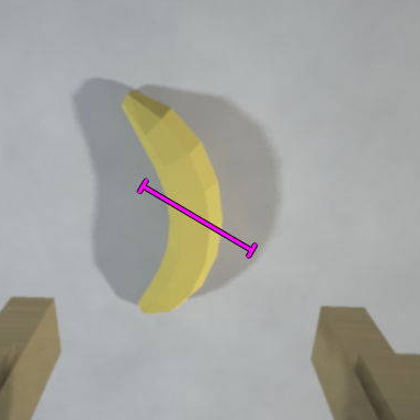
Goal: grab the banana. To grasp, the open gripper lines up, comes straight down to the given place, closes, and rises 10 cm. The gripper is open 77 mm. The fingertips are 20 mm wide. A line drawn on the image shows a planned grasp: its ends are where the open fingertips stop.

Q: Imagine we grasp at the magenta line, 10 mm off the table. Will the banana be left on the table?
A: No
